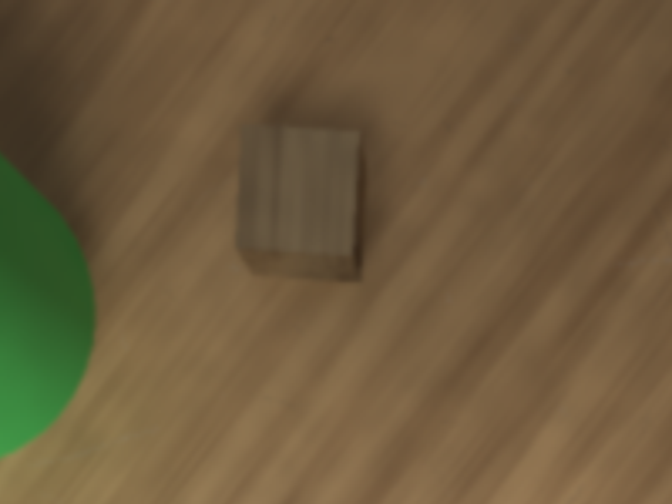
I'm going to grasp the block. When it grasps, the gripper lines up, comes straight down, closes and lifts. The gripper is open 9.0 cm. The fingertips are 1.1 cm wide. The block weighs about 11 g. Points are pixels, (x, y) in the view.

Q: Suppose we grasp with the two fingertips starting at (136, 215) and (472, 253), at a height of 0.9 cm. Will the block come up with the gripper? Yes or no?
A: Yes
